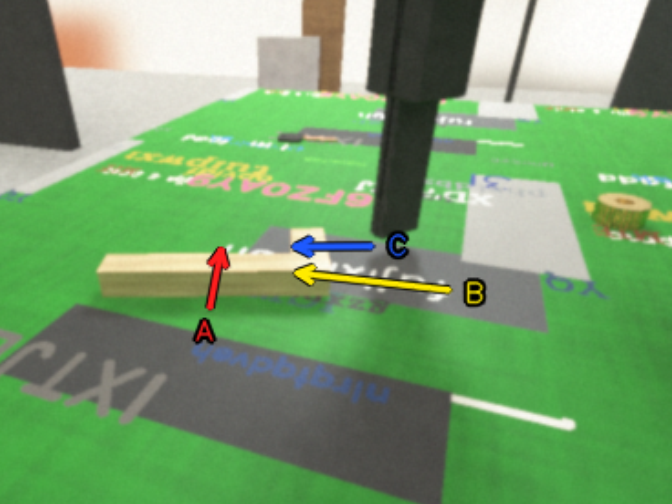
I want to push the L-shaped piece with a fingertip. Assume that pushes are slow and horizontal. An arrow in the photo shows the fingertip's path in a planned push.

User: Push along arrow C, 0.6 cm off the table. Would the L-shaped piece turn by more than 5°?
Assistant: Yes
